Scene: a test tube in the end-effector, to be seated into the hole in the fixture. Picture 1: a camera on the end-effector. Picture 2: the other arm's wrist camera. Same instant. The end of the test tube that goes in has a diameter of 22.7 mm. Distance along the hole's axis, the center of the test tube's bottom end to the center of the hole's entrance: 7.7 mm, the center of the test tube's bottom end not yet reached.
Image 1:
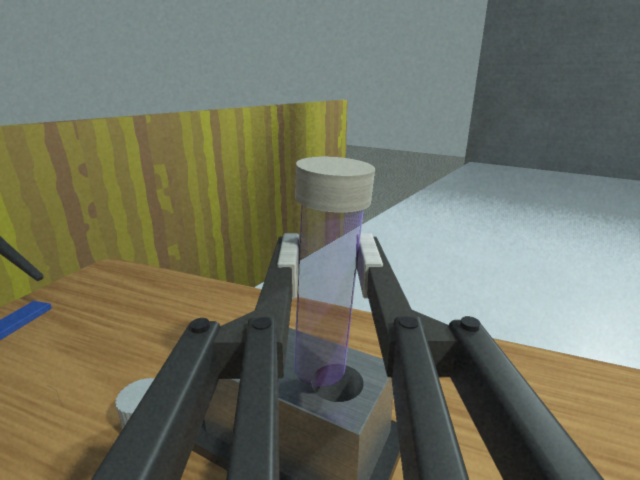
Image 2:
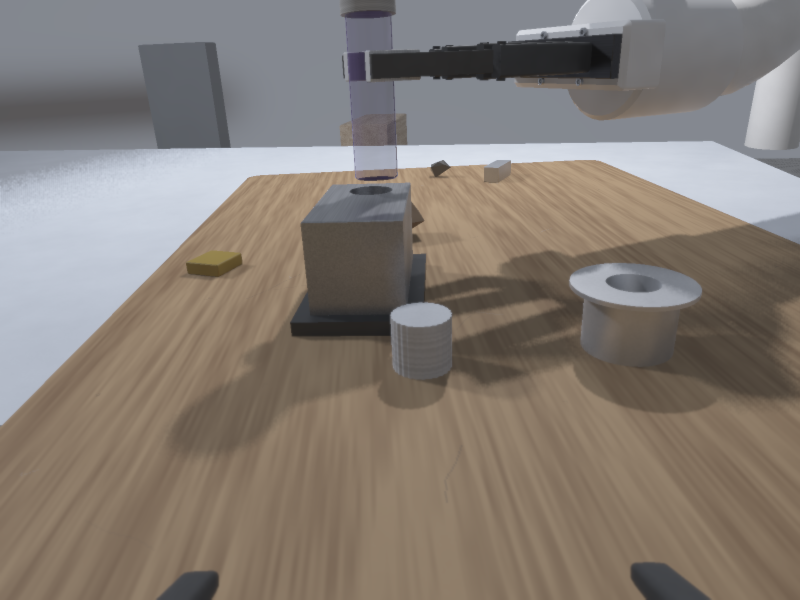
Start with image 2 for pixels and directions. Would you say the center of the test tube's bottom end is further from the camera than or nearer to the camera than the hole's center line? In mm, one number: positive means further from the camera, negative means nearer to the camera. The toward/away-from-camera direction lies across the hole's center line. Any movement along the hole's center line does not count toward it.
-7.4

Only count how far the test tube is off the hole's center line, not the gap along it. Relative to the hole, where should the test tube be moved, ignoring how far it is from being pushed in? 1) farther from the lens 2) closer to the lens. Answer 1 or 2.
1

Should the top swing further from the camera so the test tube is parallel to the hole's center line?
no
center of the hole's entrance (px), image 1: [337, 381]
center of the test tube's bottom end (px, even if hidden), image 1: [319, 368]
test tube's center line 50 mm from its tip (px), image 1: [327, 269]
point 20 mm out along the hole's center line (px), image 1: [338, 345]
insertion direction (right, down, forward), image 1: [0.00, 0.92, 0.39]
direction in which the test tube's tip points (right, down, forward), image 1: [-0.06, 0.91, 0.41]
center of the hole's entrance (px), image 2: [371, 190]
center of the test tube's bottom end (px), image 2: [376, 178]
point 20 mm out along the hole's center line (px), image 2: [368, 153]
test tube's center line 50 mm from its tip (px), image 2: [371, 77]
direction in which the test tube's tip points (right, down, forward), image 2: [0.04, 0.95, 0.32]
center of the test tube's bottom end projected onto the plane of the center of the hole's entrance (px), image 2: [377, 192]
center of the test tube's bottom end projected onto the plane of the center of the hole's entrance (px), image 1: [319, 382]
